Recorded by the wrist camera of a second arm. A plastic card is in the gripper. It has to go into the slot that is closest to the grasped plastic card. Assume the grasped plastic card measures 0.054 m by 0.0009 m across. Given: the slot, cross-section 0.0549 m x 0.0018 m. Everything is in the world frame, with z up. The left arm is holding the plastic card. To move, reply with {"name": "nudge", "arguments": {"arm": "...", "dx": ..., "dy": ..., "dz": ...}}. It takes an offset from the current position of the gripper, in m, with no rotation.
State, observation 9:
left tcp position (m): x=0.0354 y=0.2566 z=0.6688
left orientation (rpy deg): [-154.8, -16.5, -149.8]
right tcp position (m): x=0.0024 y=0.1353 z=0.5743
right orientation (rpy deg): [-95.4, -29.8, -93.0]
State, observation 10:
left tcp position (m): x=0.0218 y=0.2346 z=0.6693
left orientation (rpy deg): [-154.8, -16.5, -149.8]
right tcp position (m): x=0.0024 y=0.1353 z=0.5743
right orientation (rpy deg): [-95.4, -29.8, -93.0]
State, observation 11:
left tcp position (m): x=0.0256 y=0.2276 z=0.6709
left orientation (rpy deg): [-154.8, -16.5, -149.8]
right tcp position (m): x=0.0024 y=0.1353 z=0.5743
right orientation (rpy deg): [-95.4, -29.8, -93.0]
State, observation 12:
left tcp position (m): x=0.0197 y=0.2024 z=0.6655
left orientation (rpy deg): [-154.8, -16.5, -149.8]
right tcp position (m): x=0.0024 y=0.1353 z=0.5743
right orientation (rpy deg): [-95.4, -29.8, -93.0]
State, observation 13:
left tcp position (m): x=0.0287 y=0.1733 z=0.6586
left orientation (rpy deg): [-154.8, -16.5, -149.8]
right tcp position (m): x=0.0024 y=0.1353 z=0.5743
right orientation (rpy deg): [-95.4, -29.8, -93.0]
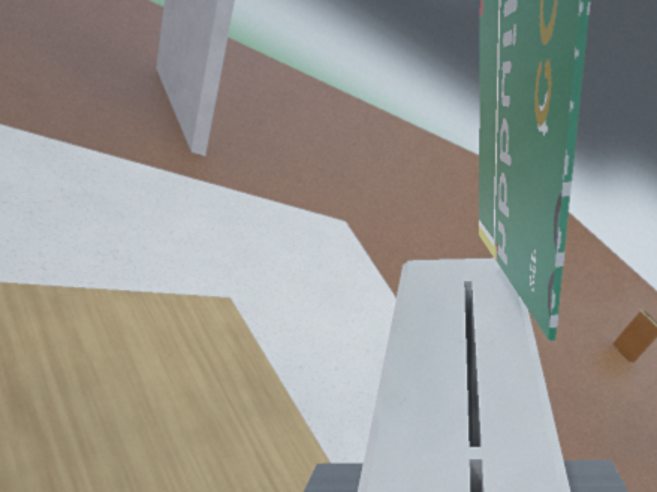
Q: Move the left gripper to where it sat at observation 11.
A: {"name": "nudge", "arguments": {"arm": "left", "dx": -0.0031, "dy": 0.0543, "dz": 0.0123}}
